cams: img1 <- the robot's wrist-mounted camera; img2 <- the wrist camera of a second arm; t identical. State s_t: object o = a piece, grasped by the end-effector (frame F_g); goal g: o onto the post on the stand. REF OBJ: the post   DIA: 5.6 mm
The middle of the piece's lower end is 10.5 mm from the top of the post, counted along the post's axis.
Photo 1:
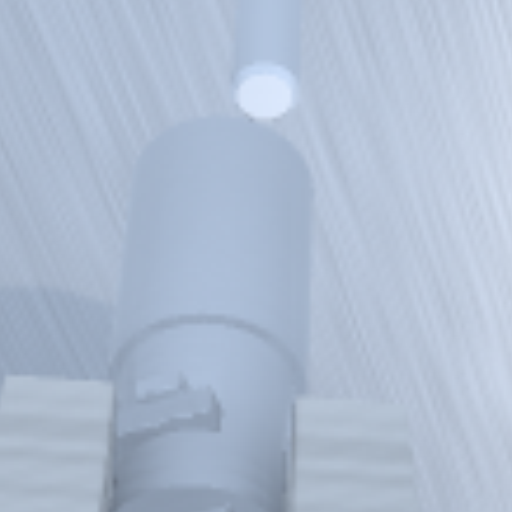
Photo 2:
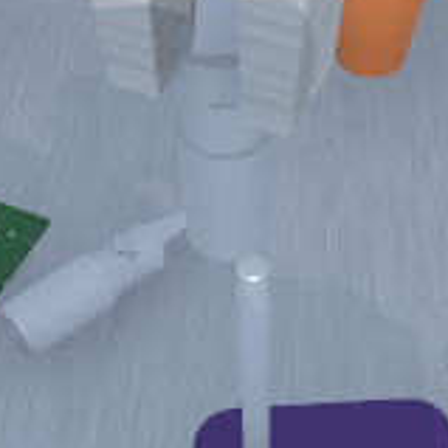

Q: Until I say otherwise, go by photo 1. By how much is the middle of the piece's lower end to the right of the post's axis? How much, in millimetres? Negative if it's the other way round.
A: -2.8
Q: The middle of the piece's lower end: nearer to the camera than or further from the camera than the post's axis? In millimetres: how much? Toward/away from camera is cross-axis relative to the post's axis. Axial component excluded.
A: 1.6 mm further
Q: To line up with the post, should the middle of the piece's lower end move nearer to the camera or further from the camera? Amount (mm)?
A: 1.6 mm nearer
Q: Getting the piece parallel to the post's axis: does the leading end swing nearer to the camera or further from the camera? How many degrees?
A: 0°
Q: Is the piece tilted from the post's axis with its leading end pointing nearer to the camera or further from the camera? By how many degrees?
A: 0°
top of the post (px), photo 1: [264, 96]
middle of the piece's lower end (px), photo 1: [222, 189]
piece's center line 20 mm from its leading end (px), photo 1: [209, 359]
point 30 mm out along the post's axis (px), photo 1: [251, 338]
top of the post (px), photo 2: [252, 265]
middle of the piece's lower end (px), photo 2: [231, 227]
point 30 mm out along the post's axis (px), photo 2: [249, 140]
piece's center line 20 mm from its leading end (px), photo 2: [226, 140]
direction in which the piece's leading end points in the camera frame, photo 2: [-0.03, 0.61, 0.79]
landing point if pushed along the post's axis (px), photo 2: [233, 267]
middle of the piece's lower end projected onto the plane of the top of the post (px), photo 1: [227, 111]
